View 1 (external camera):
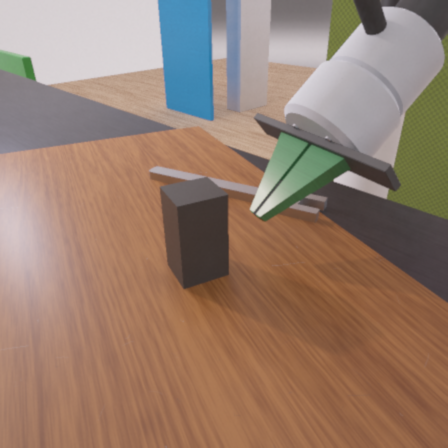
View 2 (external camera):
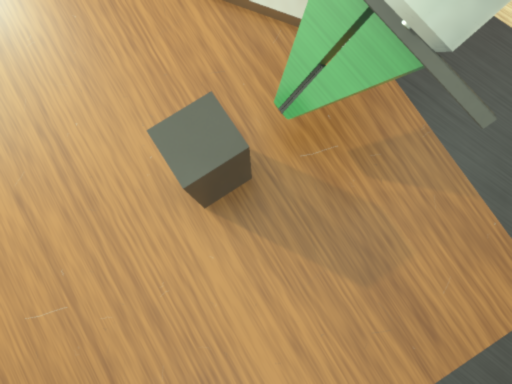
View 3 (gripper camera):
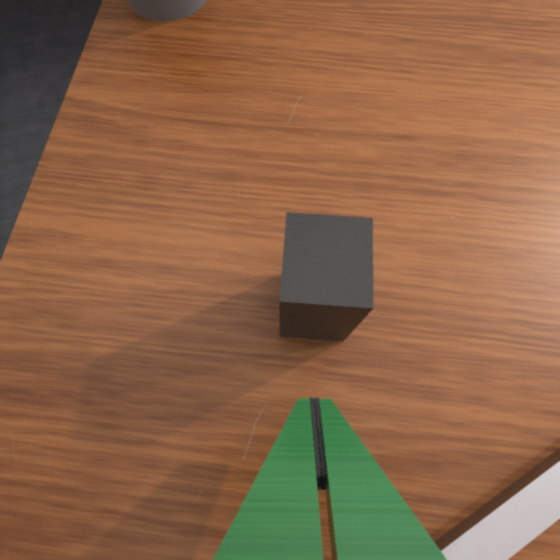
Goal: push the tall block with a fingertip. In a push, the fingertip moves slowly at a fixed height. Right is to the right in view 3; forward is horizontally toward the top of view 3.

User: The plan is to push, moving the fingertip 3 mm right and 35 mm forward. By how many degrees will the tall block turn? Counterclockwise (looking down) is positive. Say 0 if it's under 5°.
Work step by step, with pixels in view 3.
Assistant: The push goes from [313, 403] to [317, 314].
In view 3, it goes mostly up.
The center of mass is at [319, 286].
The push's line passes through the center of mass.
Pushing up, through the center of mass, slides it with almost no turn.
Answer: 0
